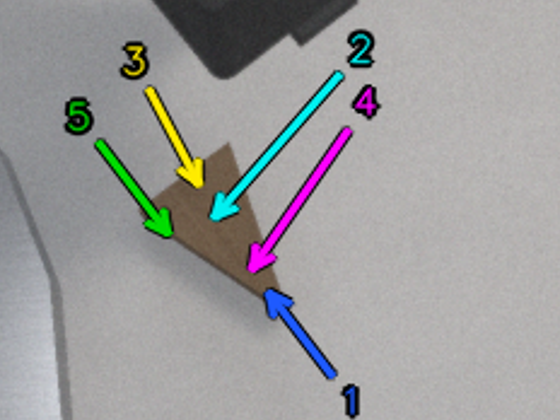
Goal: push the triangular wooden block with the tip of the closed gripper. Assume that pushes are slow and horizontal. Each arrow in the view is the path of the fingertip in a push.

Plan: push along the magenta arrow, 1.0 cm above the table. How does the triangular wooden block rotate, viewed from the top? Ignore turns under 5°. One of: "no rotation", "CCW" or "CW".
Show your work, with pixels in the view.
The push goes from (347, 131) to (252, 267).
In the view, it goes mostly down.
The center of mass is at (219, 225).
The push's line passes right of the center of mass.
Pushing down, right of the center of mass, turns it clockwise.
Answer: CW
